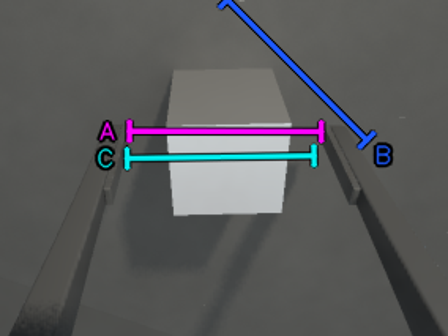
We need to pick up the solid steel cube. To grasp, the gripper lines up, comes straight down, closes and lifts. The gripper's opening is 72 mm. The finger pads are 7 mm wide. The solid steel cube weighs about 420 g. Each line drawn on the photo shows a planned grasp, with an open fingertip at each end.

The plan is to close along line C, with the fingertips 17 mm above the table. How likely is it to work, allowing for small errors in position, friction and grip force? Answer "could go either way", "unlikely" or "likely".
likely
